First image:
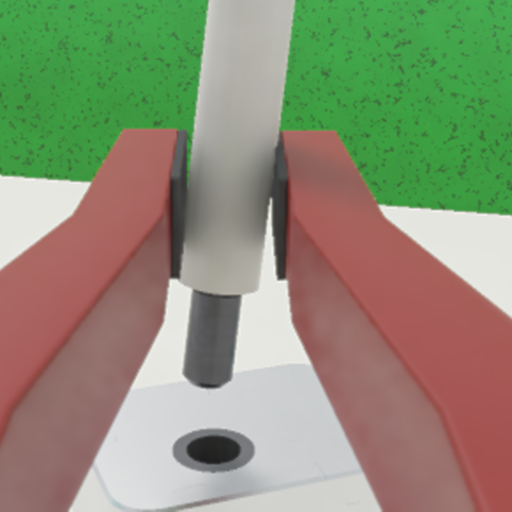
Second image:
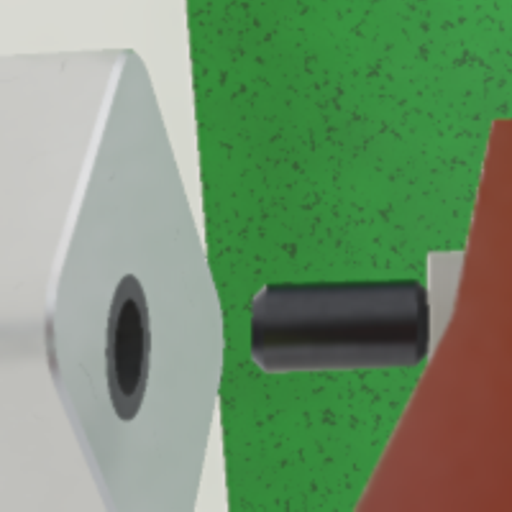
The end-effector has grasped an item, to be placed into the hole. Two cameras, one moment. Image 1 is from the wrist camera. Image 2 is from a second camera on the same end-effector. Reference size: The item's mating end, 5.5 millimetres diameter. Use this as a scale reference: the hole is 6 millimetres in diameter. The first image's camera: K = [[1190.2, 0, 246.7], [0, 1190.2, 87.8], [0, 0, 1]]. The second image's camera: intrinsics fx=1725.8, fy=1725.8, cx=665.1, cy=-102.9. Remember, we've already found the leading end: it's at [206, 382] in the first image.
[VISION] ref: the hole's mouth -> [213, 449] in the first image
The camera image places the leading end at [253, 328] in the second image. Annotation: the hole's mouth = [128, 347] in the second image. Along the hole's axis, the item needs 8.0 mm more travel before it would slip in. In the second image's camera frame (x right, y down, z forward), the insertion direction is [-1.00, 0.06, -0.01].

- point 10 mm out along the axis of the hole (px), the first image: [214, 365]
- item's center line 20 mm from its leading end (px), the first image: [228, 199]
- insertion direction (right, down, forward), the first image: [-0.01, 0.97, 0.23]
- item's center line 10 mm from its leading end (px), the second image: [413, 322]
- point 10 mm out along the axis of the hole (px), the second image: [286, 337]
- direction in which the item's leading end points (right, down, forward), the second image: [-0.99, -0.01, -0.16]
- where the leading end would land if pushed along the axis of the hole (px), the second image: [126, 335]
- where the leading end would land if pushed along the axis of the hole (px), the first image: [206, 449]

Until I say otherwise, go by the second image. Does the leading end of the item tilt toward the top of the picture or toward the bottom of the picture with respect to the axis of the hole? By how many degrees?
1° up

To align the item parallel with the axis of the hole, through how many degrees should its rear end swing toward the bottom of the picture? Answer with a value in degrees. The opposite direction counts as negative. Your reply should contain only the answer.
-1

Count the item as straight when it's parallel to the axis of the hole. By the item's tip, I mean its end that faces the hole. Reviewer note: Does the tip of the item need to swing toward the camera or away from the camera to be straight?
The tip needs to swing 10° away from the camera.

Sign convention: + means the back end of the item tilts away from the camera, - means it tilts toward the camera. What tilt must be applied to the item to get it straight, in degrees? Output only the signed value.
-10

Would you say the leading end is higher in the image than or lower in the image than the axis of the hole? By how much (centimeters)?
0.07 cm higher

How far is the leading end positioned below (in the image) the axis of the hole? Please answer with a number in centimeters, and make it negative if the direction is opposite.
-0.07

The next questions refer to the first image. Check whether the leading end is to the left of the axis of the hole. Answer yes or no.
yes

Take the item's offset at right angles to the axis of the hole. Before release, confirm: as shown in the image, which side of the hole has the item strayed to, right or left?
Left
